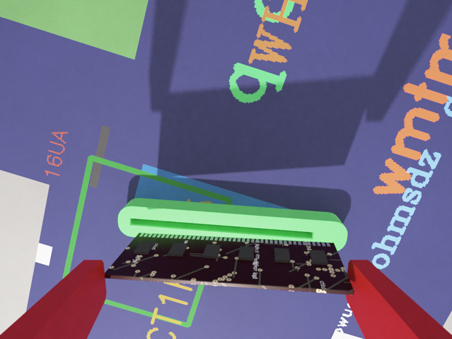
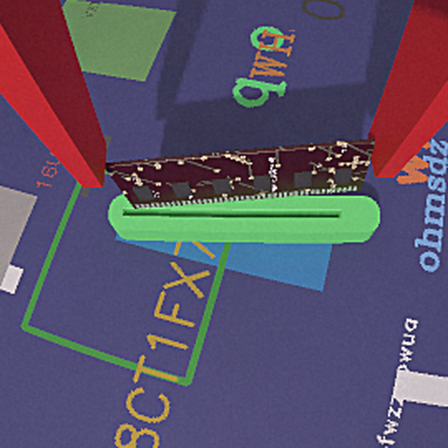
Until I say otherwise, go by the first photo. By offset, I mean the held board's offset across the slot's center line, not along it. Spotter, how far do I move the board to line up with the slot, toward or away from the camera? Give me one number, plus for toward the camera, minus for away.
-1.0 mm

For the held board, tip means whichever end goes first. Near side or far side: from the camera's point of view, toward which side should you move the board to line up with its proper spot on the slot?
Far side

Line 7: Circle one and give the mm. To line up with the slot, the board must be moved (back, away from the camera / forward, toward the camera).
Back, away from the camera, 1.0 mm

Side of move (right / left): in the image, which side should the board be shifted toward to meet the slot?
Left

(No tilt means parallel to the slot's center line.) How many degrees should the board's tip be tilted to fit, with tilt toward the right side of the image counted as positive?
-4.5°

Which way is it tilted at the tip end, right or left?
right

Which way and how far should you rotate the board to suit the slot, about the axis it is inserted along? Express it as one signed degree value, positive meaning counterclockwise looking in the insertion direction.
-3.8°
